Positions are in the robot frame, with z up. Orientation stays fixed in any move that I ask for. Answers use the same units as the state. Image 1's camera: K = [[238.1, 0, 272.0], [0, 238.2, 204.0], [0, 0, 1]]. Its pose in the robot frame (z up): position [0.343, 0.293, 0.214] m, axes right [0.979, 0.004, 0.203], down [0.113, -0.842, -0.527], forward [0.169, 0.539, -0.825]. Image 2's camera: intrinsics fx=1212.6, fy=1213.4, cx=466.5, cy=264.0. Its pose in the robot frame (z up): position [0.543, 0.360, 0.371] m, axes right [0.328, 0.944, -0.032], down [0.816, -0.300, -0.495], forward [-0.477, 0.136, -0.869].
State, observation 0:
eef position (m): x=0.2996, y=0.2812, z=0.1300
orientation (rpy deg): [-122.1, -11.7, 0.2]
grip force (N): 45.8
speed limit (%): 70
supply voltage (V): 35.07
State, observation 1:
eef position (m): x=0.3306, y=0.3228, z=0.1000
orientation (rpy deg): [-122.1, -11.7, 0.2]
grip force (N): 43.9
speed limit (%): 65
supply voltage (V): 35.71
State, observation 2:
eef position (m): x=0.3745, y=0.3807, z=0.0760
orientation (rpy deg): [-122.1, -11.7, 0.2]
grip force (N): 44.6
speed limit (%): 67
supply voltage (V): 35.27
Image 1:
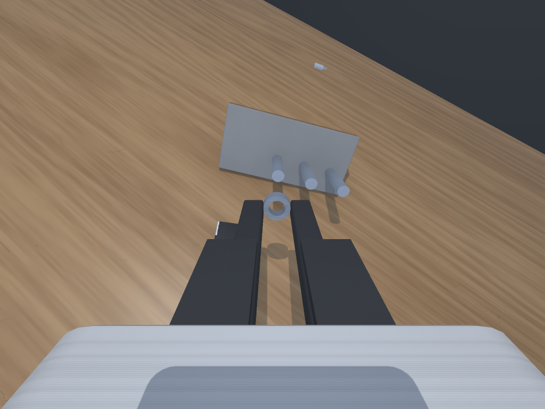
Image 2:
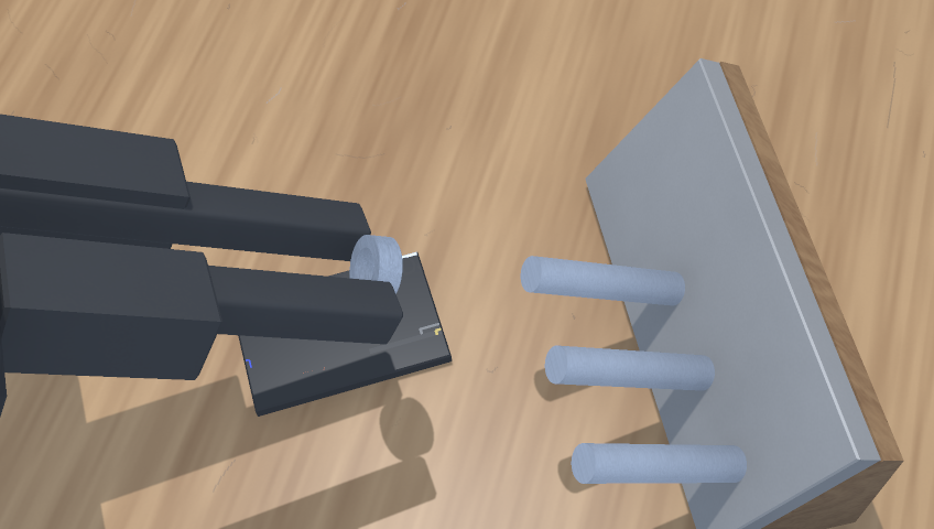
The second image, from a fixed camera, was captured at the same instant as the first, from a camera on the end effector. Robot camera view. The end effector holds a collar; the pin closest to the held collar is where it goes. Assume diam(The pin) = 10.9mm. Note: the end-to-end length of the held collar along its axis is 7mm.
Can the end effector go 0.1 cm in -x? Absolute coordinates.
x=0.3735, y=0.3807, z=0.0760

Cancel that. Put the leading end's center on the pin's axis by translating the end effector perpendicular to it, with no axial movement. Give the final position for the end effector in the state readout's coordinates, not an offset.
x=0.3754, y=0.3837, z=0.0810

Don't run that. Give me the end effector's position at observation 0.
x=0.2996, y=0.2812, z=0.1300
